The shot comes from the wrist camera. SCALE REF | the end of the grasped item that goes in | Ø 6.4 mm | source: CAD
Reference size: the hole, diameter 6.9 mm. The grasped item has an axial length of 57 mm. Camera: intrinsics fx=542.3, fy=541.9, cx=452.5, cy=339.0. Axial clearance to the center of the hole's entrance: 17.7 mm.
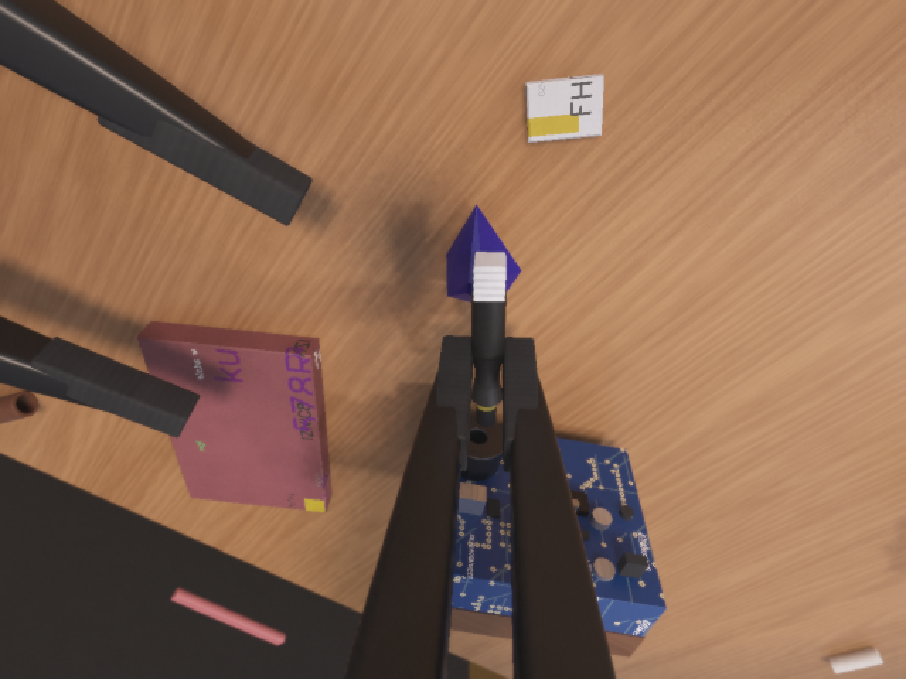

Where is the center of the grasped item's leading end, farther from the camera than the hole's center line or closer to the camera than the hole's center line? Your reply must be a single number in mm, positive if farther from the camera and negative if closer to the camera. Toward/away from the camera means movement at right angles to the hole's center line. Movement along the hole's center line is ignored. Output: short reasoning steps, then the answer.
Tip at (486,420), hole at (477,435)
Gap along the axis ≈ 17.7 mm
Pushed straight in, it lands at (475,456)
Its miss has a component of 20.5 px closer to the camera
Scale that way ≈ 2.13 px/mm
Offset = 20.5 / 2.13 = 9.6 mm
Answer: -9.6

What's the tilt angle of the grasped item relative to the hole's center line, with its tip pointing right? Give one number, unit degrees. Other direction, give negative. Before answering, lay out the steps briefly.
Tip at (486,420)
50 mm back along its center line: (489,284)
If it were straight, that would be at (524,288)
The difference has a component of 35.0 px left
At about 3.77 px/mm, that's 35.0 / 3.77 = 9.3 mm
Its rear end leans asin(9.3 / 50) = 11° that way, so its tip points right
Answer: 11

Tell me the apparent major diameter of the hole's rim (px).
19

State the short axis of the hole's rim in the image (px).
14

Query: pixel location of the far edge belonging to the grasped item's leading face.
(488,413)

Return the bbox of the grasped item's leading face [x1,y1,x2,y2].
[476, 413, 496, 427]

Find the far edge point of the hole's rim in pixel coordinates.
(479,429)

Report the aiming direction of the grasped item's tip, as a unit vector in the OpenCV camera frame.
[0.02, 0.81, 0.58]

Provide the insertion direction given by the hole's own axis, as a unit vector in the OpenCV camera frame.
[-0.17, 0.79, 0.59]

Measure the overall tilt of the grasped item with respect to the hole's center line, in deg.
11
